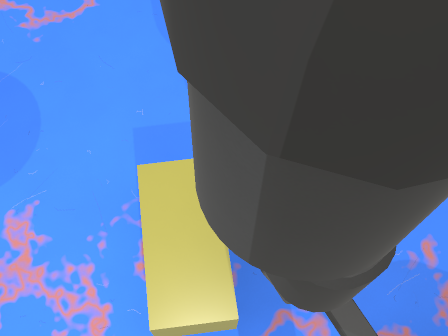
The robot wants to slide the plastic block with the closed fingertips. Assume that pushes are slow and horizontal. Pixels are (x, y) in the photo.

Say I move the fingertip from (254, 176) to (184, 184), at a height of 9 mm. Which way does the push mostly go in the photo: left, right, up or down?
left

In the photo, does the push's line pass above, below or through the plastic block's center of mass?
Above it

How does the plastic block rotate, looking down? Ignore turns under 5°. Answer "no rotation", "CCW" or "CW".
CCW
